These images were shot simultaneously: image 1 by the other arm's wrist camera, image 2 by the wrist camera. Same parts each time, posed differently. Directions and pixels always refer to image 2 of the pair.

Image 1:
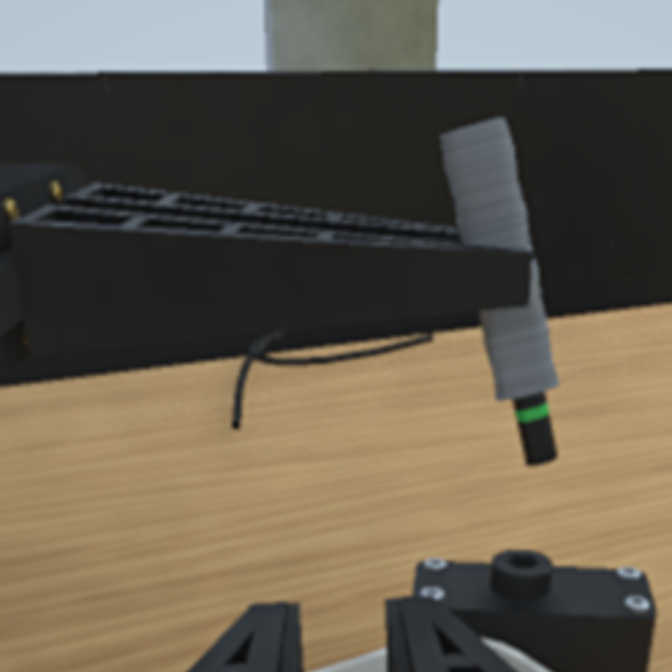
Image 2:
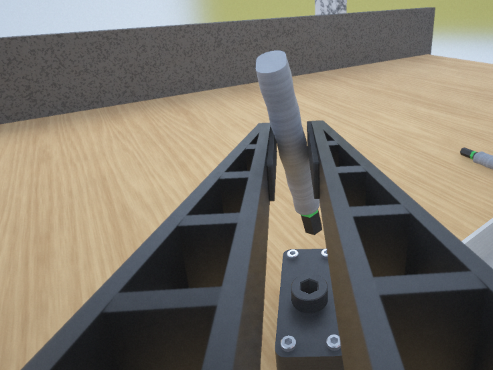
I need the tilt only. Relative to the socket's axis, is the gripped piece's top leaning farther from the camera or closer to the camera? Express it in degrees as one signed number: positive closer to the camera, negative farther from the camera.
16

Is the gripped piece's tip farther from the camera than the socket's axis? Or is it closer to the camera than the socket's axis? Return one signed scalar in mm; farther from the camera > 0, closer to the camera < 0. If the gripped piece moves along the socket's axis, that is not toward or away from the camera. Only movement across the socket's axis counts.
3.0

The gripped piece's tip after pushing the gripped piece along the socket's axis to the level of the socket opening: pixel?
[314, 281]

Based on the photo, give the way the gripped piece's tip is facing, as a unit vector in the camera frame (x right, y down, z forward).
[0.17, 0.78, 0.60]

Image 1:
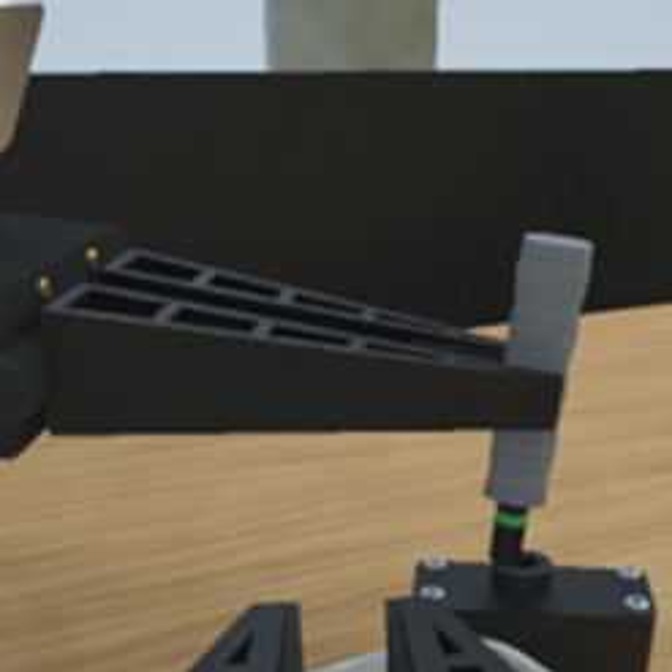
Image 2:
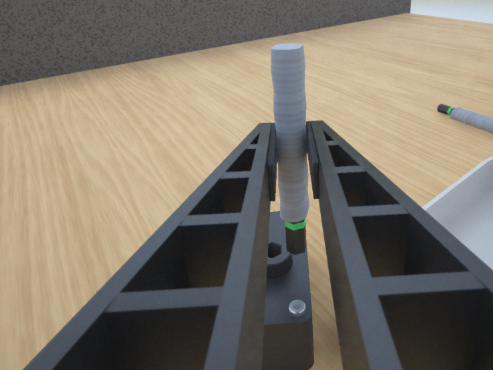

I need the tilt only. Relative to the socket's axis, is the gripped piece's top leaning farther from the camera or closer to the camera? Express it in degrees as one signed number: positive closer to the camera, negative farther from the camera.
-5

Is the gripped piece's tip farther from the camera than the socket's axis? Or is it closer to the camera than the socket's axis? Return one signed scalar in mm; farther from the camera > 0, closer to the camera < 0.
-6.1

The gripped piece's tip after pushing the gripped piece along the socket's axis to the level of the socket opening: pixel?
[297, 257]

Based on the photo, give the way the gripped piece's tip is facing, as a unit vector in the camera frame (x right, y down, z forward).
[0.03, 0.93, 0.36]

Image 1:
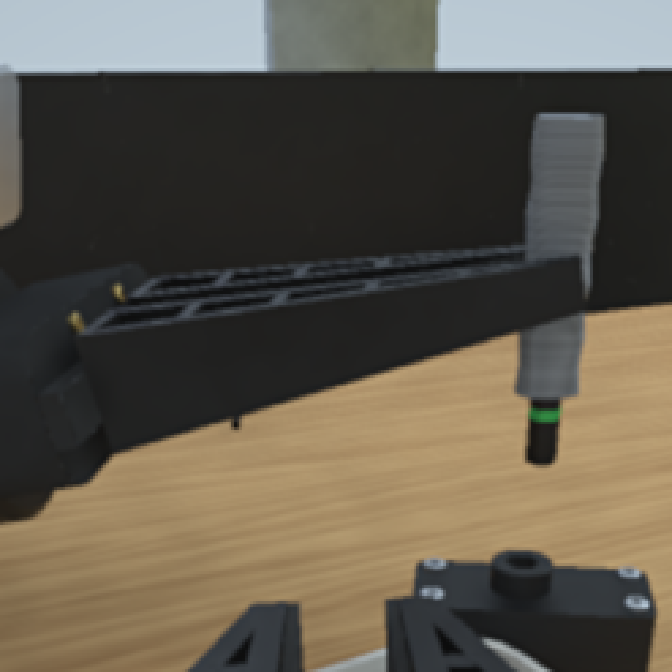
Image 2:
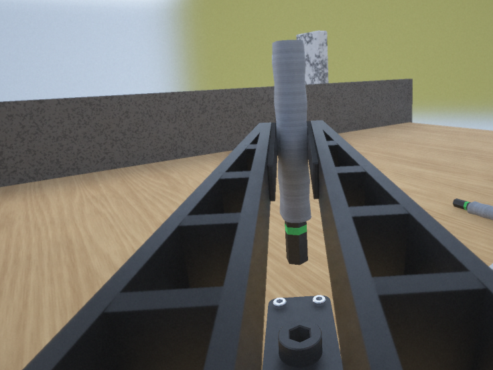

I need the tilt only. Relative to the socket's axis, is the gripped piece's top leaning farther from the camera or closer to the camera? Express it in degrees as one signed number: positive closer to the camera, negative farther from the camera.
0

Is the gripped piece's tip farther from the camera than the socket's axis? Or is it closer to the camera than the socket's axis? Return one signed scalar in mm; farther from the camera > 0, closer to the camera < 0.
2.7

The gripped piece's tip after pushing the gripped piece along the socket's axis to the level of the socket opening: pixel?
[300, 328]

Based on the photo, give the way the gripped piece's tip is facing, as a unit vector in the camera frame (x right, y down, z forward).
[0.04, 0.99, 0.16]

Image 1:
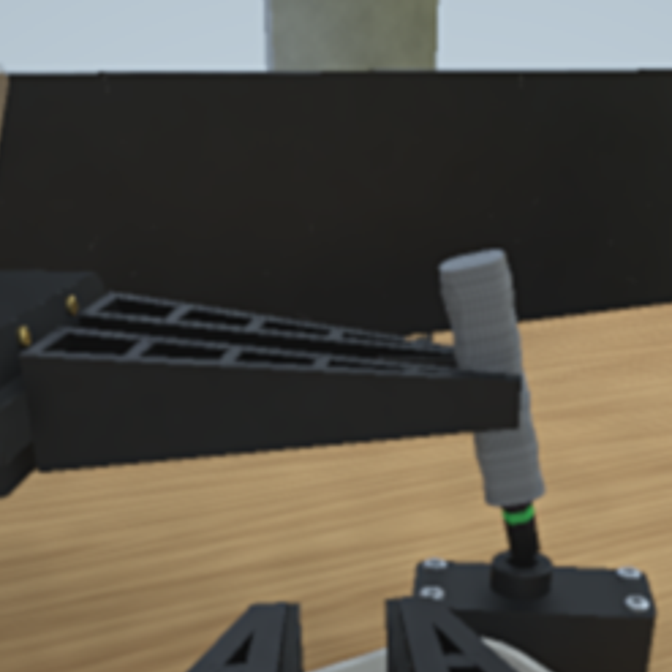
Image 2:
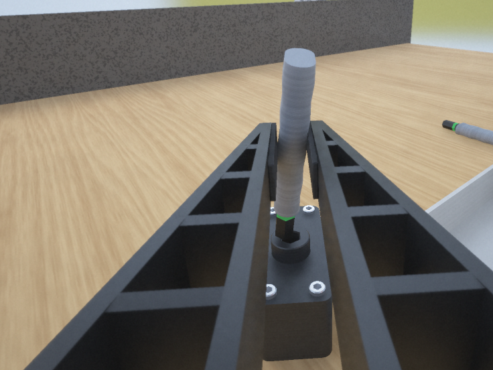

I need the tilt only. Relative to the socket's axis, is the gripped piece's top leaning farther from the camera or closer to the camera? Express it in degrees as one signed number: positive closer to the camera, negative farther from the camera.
14

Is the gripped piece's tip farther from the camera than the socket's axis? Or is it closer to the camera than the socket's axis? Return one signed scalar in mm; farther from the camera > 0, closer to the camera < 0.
1.0

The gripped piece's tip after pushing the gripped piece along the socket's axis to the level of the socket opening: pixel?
[284, 235]

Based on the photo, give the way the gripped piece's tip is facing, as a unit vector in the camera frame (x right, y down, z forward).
[-0.10, 0.82, 0.56]
